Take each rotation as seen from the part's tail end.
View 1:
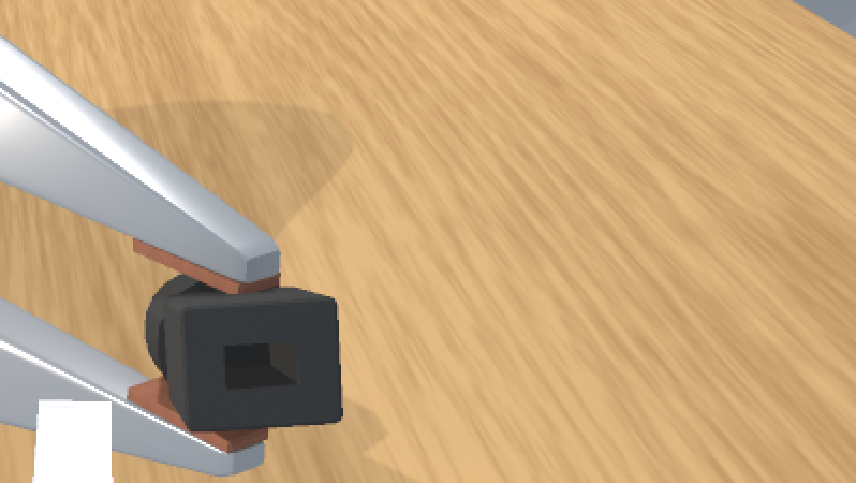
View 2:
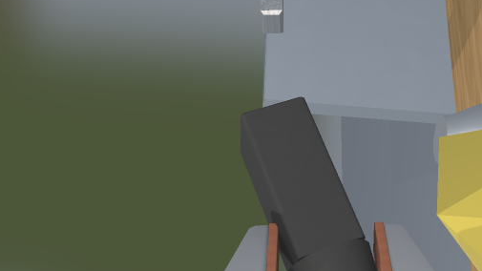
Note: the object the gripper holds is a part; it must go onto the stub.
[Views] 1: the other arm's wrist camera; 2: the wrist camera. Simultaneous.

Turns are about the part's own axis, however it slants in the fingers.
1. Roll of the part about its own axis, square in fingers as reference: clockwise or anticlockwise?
clockwise
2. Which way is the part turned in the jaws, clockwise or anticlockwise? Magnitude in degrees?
clockwise, 5°
